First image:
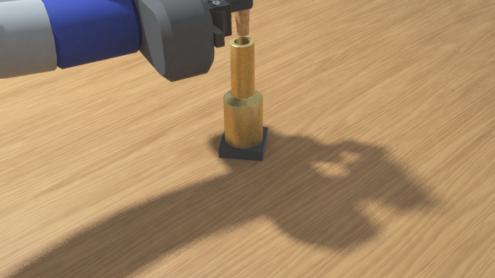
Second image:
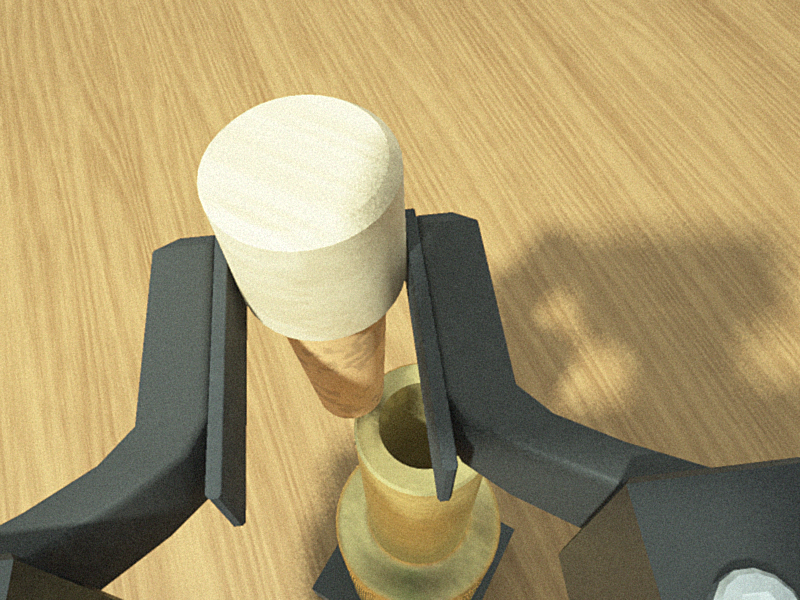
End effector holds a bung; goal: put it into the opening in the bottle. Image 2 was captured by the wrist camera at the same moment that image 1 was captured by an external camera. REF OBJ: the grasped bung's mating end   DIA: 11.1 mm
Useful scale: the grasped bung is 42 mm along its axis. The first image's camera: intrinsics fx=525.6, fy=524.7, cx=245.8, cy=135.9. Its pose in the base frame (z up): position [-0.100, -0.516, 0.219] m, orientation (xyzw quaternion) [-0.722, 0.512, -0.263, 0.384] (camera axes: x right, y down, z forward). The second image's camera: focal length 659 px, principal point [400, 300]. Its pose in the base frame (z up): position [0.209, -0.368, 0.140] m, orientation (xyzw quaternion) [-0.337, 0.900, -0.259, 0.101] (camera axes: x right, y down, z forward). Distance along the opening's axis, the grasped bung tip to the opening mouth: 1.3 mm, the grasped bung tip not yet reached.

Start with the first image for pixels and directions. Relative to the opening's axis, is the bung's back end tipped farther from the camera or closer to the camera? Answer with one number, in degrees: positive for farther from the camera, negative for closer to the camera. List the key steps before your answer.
Tip at [243, 34]
10 mm back along its center line: [242, 21]
If it were straight, that would be at [242, 21]
The difference has a component of 0.1 px farther from the camera
At about 0.53 px/mm, that's 0.1 / 0.53 = 0.2 mm
Its back end leans asin(0.2 / 10) = 1° that way, so its tip points closer to the camera
So: 1
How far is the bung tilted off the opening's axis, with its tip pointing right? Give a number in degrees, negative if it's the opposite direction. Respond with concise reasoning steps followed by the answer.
Tip at [243, 34]
10 mm back along its center line: [242, 21]
If it were straight, that would be at [242, 21]
The difference has a component of 0.4 px left
At about 1.38 px/mm, that's 0.4 / 1.38 = 0.3 mm
Its back end leans asin(0.3 / 10) = 2° that way, so its tip points right
So: 2
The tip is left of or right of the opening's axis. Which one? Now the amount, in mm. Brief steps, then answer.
Tip at [243, 34], opening at [241, 41]
Gap along the axis ≈ 1.3 mm
Pushed straight in, it lands at [243, 35]
Its miss has a component of 1.3 px right
Scale that way ≈ 1.38 px/mm
Offset = 1.3 / 1.38 = 0.9 mm
So: right, 0.9 mm
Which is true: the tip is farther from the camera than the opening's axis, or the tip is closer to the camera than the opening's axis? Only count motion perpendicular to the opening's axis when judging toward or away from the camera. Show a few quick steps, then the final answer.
The first image: tip at [243, 34], opening at [241, 41]
The second image: tip at [350, 387], opening at [424, 424]
Let g be the gap along the axis, d the offset away from the first image's camera, and s the offset to the right in the first image
s ≈ 1.0 mm
In the first image it looks 5.5 mm out along the axis: 0.91 g + 0.41 d = 5.5
In the second image it looks -9.7 mm across the axis (right is positive): -0.96 d + 0.28 s = -9.7
Solving: g = 1.4 mm, d = 10.4 mm
So: farther
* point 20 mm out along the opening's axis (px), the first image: [241, 15]
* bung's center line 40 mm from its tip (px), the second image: [302, 177]
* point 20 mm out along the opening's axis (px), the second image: [429, 350]
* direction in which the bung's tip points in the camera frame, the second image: [0.03, 0.52, 0.86]
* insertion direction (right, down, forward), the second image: [0.01, 0.53, 0.85]
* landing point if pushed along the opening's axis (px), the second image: [351, 391]
